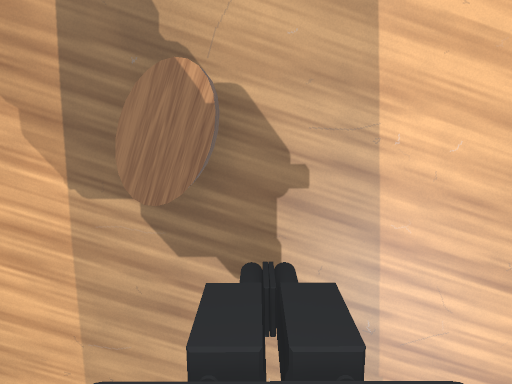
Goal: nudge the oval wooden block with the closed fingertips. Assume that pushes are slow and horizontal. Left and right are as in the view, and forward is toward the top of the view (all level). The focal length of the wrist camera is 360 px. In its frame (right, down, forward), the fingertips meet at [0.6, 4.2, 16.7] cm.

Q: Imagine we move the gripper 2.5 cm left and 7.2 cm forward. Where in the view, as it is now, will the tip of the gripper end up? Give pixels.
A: [209, 124]

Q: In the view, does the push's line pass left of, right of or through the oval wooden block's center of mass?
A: Right of it

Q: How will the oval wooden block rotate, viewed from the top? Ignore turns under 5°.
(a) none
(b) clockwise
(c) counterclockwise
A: c

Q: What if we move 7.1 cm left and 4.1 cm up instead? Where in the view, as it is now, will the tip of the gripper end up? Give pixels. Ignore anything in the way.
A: [69, 334]
